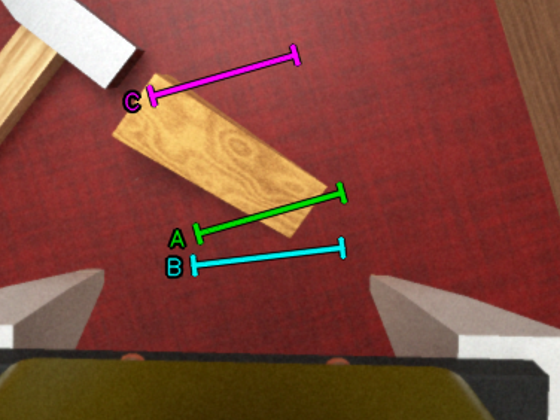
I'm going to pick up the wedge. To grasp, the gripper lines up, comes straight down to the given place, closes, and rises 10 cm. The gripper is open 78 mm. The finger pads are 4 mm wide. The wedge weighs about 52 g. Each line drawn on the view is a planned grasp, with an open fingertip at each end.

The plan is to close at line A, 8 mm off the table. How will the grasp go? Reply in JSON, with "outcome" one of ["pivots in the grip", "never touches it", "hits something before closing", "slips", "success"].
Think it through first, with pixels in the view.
Open fingertips: (198, 233) and (341, 192)
Way in: clear.
The fingers overlap it by 6 mm from their tips.
They meet a corner or a slope.
That's too steep for friction to hold.
Answer: {"outcome": "slips"}
